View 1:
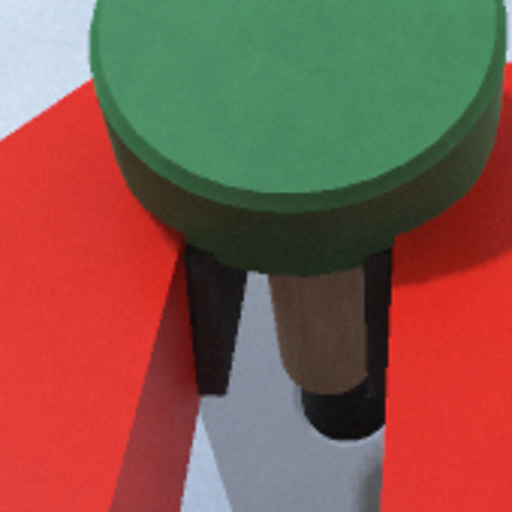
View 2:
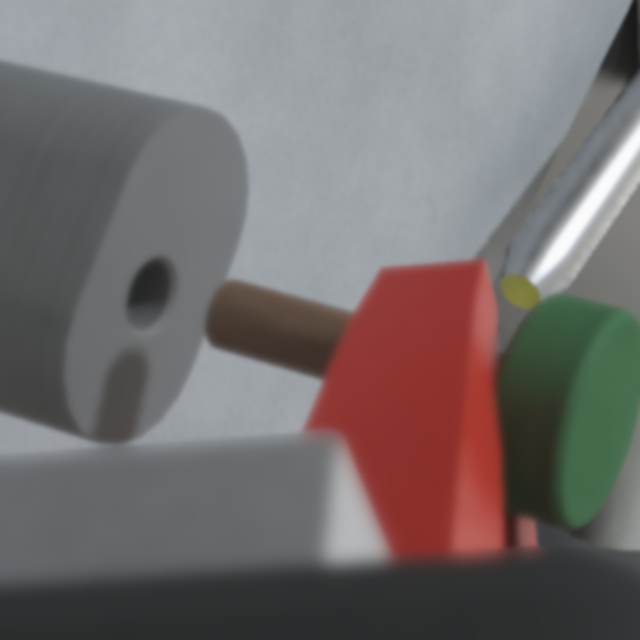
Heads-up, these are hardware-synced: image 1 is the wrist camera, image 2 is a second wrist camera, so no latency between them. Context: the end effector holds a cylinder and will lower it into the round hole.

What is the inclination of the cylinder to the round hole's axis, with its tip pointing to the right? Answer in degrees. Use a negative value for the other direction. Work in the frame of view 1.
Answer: -1

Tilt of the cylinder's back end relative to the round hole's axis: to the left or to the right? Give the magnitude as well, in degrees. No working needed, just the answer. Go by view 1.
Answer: right, 1 deg

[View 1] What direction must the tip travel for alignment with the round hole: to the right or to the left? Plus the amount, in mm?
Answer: right, 0.8 mm

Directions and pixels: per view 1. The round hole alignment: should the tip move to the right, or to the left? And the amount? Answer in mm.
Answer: right, 0.8 mm
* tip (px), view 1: [329, 345]
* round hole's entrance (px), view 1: [348, 390]
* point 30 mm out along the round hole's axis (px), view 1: [316, 146]
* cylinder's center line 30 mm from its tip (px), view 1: [303, 56]
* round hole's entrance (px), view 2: [152, 296]
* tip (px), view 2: [226, 314]
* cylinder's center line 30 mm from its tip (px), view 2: [568, 412]
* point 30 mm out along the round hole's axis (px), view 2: [479, 387]
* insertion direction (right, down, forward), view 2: [-0.91, -0.24, 0.34]
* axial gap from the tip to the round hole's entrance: 7.5 mm
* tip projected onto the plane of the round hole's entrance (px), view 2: [148, 292]
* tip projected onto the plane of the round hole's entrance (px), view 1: [336, 393]
